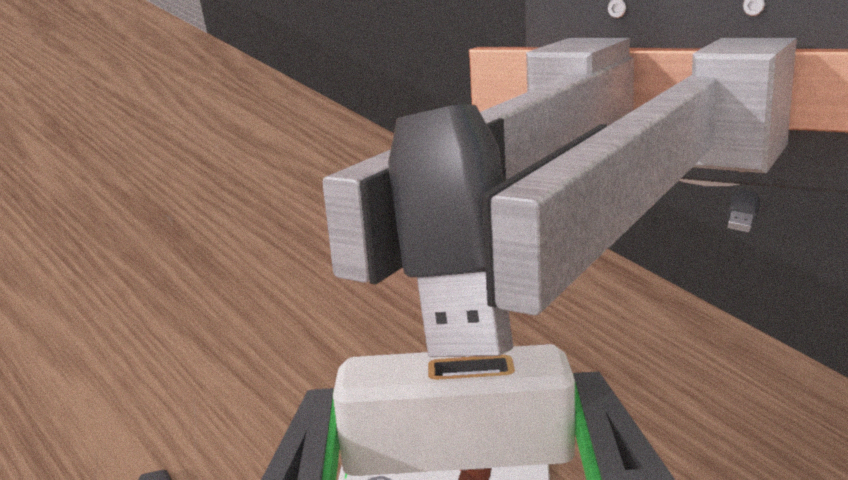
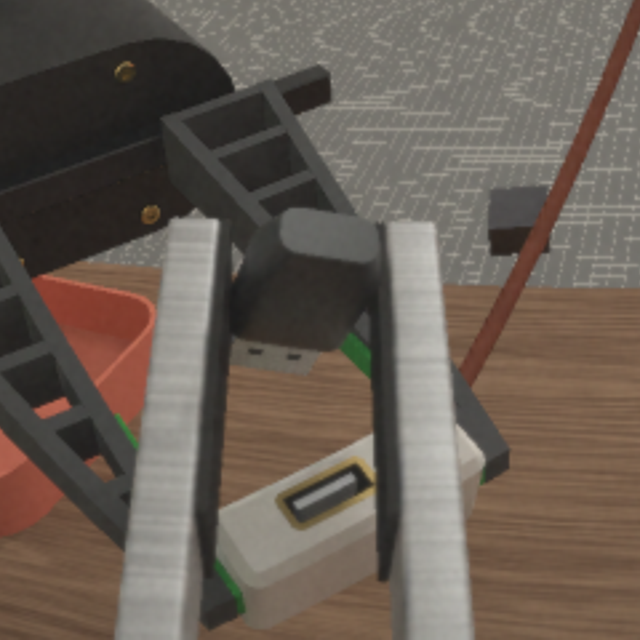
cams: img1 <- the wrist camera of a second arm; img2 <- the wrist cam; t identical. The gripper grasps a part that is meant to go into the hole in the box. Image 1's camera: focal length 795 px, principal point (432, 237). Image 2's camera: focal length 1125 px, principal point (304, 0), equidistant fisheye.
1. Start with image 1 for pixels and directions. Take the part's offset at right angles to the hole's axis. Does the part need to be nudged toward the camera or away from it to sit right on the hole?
Away from it
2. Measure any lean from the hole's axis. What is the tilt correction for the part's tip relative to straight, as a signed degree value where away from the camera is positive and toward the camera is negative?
+18°
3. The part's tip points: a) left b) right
b
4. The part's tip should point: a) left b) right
a
